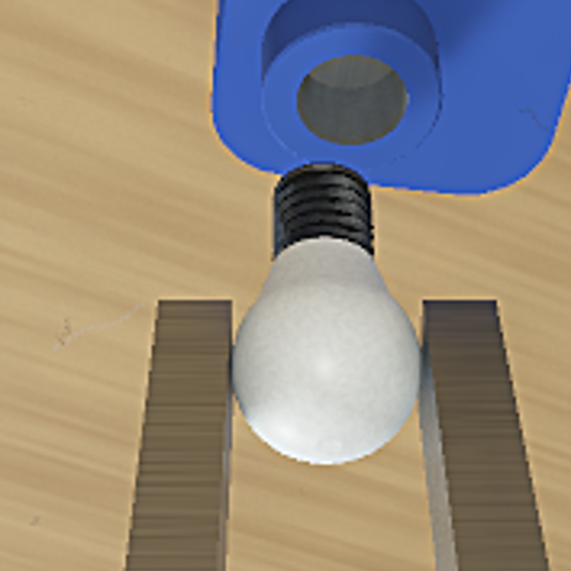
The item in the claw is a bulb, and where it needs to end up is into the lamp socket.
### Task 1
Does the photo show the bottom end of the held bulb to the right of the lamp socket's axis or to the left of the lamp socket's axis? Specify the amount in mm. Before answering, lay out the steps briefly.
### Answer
Leading end at (321,193), lamp socket at (351,101)
Gap along the axis ≈ 7.3 mm
Pushed straight in, it lands at (320,155)
Its miss has a component of 33.5 px to the left
Scale that way ≈ 8.21 px/mm
Offset = 33.5 / 8.21 = 4.1 mm
Final answer: left, 4.1 mm
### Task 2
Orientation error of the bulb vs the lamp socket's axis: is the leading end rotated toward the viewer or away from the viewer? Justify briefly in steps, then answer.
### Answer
Leading end at (321,193)
30 mm back along its center line: (327,403)
If it were straight, that would be at (327,375)
The difference has a component of 30.7 px away from the viewer
At about 6.64 px/mm, that's 30.7 / 6.64 = 4.6 mm
Its tail end leans asin(4.6 / 30) = 9° that way, so its leading end points toward the viewer
Final answer: toward
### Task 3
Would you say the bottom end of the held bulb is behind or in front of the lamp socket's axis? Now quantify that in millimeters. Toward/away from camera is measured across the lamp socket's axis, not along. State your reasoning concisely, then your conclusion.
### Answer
Leading end at (321,193), lamp socket at (351,101)
Gap along the axis ≈ 7.3 mm
Pushed straight in, it lands at (320,155)
Its miss has a component of 53.1 px away from the viewer
Scale that way ≈ 6.56 px/mm
Offset = 53.1 / 6.56 = 8.1 mm
Final answer: behind, 8.1 mm
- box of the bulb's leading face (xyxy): [273, 160, 369, 224]
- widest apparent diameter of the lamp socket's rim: 111 px
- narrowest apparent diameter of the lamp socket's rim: 90 px
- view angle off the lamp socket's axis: 36°
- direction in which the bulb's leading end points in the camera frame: [0.00, -0.72, 0.70]
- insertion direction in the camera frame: [0.00, -0.60, 0.80]
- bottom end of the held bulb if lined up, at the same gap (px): (354,138)
